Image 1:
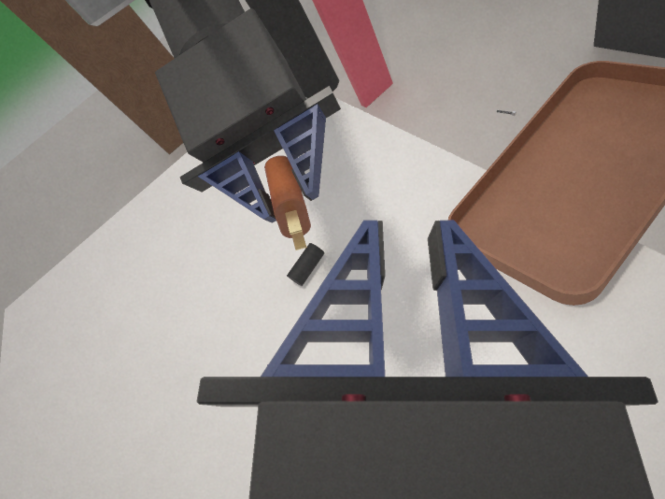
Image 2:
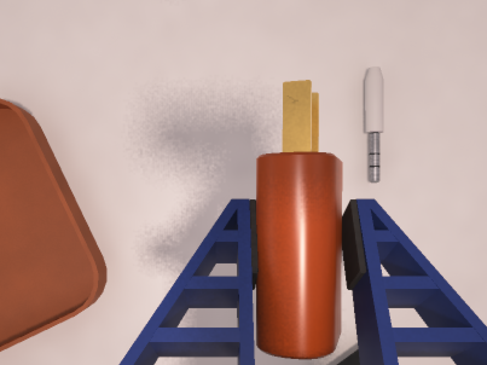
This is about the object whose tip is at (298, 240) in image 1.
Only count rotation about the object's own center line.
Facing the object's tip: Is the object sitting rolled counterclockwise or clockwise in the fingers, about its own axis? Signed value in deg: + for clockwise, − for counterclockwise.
19

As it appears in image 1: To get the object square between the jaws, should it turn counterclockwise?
yes

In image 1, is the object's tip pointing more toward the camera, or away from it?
toward

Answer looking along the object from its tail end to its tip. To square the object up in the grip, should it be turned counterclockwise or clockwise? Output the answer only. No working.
clockwise

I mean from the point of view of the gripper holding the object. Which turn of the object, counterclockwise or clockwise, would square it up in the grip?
clockwise
